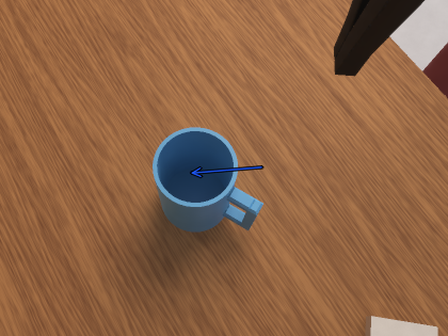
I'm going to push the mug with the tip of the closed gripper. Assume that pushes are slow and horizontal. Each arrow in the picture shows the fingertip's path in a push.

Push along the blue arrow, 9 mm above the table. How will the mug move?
It slides, and turns counterclockwise by about 25° (seen from above).
